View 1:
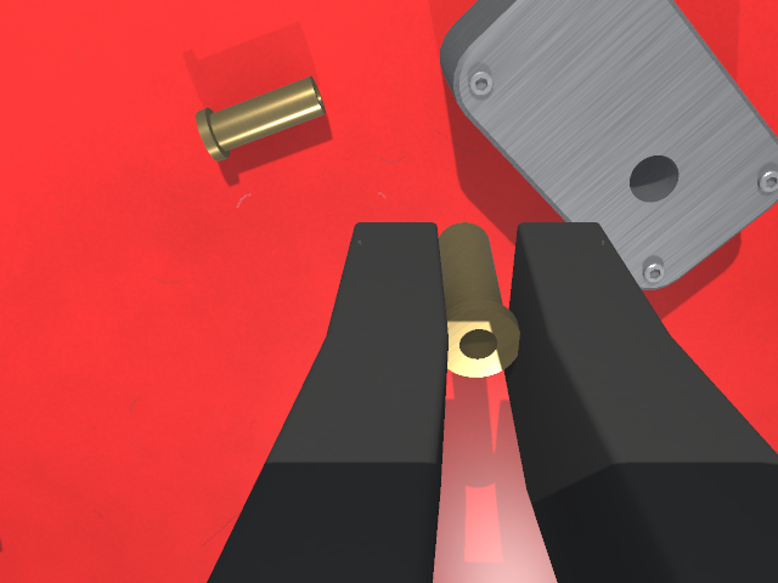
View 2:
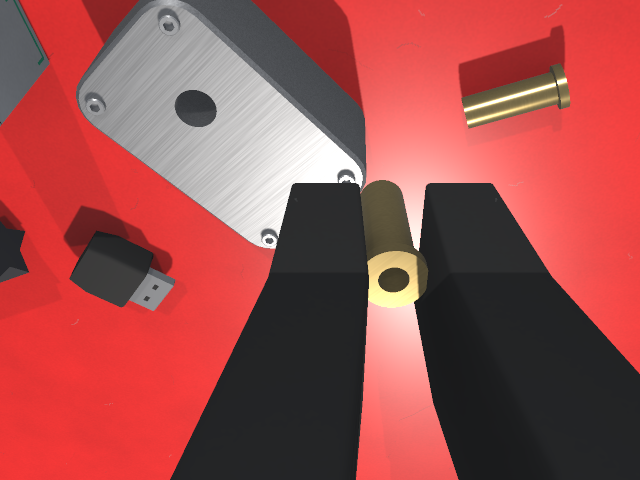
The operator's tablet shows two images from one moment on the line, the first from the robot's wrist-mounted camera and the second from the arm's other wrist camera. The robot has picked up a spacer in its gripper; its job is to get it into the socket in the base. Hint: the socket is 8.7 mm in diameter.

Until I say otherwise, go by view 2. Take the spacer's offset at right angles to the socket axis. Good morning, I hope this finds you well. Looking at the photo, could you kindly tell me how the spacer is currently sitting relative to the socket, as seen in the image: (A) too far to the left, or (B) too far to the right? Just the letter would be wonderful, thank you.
B

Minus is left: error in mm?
37 mm

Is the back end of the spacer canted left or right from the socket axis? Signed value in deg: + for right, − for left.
1

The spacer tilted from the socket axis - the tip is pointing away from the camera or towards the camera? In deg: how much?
7° away

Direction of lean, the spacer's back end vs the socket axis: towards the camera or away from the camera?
Towards
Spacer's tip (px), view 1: (463, 245)
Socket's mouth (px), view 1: (654, 179)
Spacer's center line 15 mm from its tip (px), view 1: (472, 306)
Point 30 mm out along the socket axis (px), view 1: (725, 247)
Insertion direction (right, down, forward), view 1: [-0.04, -0.45, 0.89]
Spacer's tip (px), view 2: (381, 199)
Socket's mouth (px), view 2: (195, 108)
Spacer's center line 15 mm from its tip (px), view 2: (388, 248)
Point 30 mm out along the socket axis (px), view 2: (163, 196)
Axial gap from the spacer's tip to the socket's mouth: 29 mm
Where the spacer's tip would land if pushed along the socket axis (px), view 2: (376, 114)
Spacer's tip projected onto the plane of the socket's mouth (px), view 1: (442, 179)
